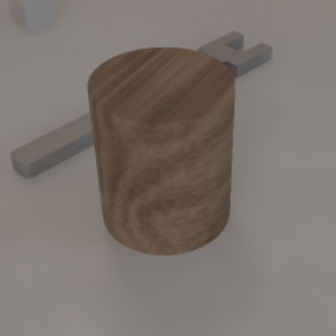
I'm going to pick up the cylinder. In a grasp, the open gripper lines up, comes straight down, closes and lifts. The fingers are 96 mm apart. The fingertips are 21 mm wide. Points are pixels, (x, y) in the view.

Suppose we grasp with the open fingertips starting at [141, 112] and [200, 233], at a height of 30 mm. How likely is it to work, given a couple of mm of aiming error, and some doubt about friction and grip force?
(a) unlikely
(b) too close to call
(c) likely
c
